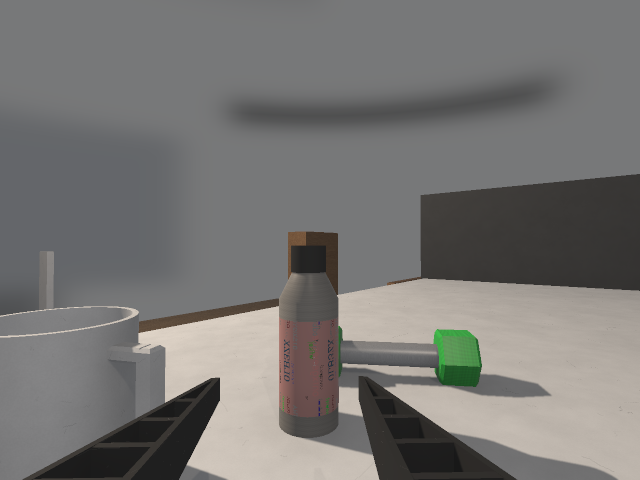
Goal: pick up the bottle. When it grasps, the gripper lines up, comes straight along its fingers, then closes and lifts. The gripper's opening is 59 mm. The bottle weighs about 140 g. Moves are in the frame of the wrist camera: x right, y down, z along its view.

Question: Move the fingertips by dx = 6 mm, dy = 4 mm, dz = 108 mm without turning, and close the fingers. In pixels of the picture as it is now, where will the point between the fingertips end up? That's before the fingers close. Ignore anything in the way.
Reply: (310, 330)

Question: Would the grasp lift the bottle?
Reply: No

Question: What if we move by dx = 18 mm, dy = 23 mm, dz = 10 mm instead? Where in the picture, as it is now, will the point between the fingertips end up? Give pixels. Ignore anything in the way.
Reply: (331, 430)

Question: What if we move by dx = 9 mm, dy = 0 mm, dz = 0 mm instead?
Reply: (310, 388)

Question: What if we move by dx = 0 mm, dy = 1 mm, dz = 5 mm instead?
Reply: (289, 385)
